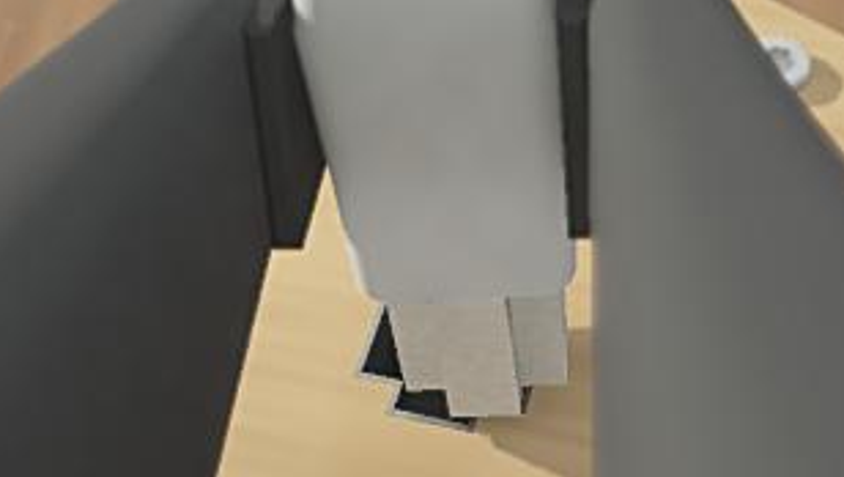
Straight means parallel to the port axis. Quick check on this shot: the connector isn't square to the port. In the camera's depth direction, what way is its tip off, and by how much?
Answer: Toward the camera, 2°
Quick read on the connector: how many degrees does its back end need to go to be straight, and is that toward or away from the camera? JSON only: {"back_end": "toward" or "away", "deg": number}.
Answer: {"back_end": "toward", "deg": 2}
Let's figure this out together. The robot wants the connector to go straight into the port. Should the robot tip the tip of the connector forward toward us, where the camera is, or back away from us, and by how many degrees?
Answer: Back away from us, 2 degrees.
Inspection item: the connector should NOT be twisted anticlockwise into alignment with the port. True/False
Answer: True
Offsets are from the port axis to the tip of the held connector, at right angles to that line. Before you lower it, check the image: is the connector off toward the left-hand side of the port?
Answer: No
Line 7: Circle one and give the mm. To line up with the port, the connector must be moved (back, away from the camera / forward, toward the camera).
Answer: Back, away from the camera, 2 mm
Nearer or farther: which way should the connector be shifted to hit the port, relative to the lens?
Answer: Farther
